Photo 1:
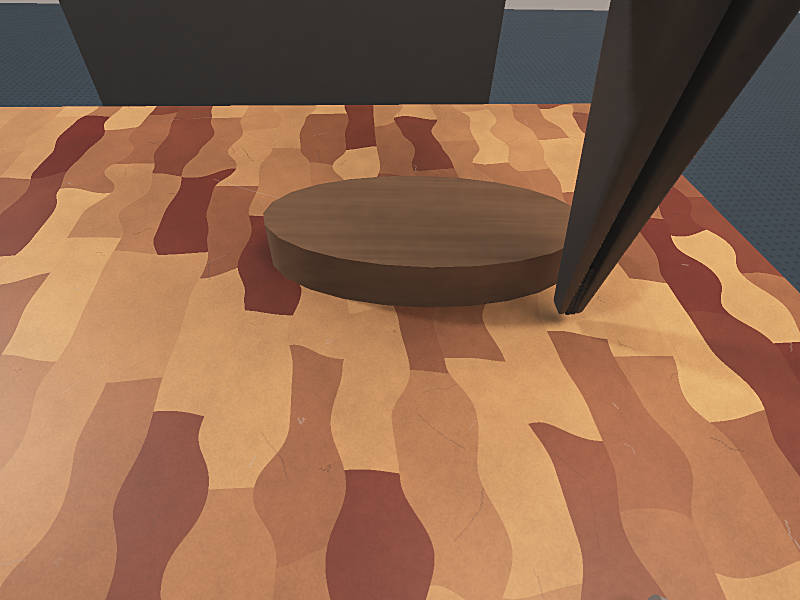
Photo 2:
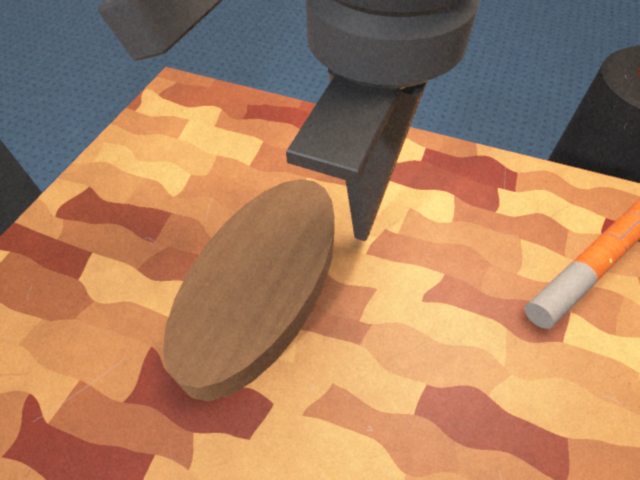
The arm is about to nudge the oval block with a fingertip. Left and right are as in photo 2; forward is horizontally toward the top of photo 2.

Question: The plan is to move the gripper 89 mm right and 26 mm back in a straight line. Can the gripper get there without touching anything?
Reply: Yes
